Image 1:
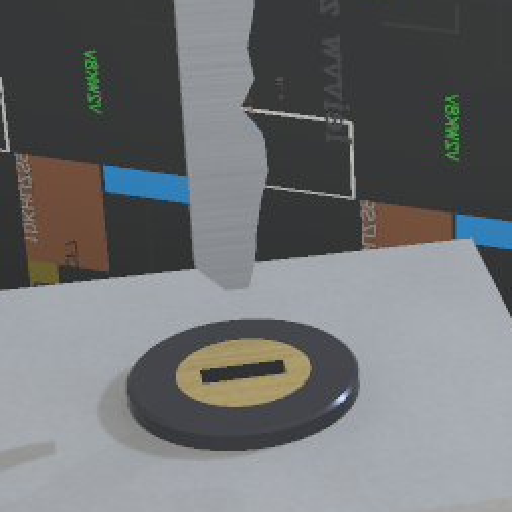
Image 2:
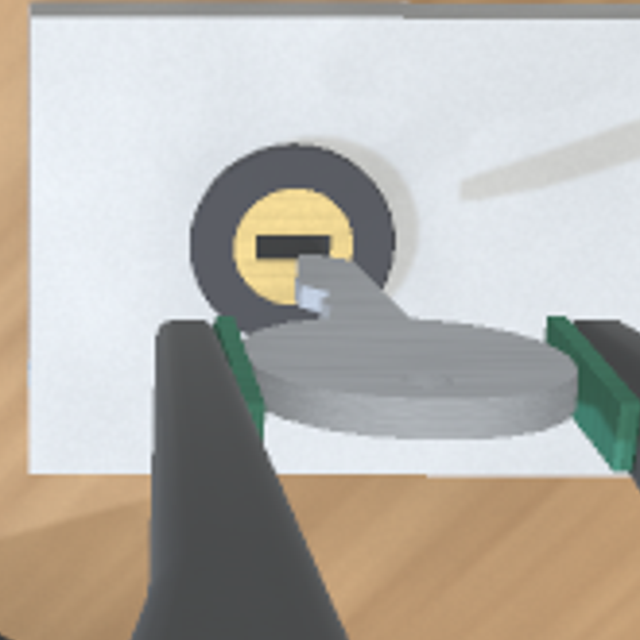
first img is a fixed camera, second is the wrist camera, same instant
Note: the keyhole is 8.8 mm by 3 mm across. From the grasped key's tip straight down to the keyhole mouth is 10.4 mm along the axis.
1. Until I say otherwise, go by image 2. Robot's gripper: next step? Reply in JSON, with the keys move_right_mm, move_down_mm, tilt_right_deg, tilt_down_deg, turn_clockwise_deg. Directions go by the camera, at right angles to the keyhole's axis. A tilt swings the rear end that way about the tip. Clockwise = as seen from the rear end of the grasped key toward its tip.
{"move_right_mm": -0.2, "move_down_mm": -0.1, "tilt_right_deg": 0, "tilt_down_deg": 0, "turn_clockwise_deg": 0}
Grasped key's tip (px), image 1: (235,284)
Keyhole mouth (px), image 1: (243,371)
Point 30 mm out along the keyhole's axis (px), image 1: (226,110)
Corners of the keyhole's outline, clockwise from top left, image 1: (199,370), (283,359), (287,373), (203,384)
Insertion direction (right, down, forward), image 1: [-0.02, 0.90, 0.43]
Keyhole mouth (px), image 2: (293,246)
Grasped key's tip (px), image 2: (310,265)
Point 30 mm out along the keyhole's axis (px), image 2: (341,302)
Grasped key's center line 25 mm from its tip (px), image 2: (353,315)
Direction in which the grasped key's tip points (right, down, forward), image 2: [0.01, -0.20, 0.98]
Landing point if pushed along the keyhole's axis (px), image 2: (295,247)
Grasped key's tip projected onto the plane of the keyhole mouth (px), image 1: (241,371)
